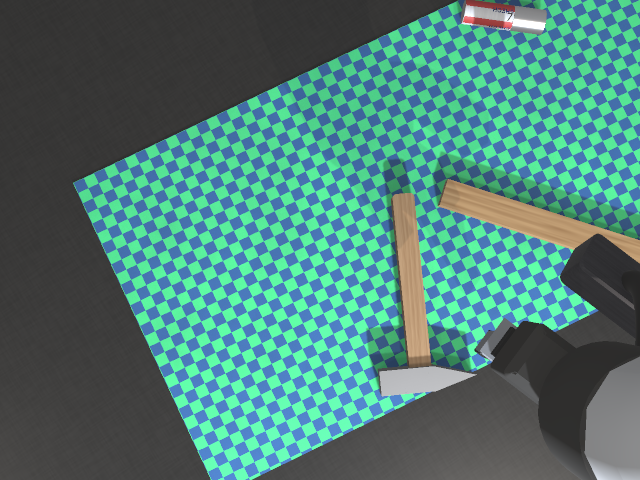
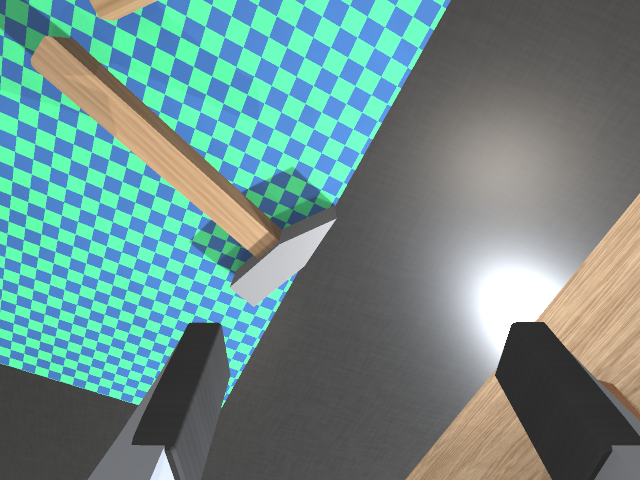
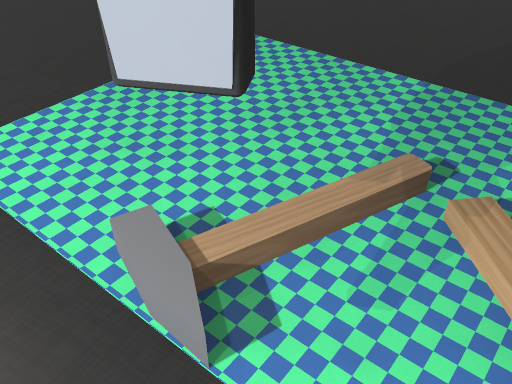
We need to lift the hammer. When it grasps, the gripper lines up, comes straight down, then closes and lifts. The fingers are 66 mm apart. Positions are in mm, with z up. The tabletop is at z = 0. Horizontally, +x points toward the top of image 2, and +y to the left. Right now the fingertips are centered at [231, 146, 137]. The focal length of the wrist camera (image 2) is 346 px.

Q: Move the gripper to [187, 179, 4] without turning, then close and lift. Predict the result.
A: It's held firmly, and lifts cleanly.
